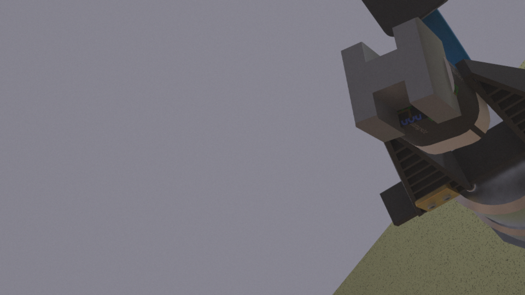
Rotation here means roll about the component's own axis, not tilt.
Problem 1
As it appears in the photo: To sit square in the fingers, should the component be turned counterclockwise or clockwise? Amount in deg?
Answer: 14 deg counterclockwise
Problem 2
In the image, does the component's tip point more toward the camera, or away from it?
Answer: Toward
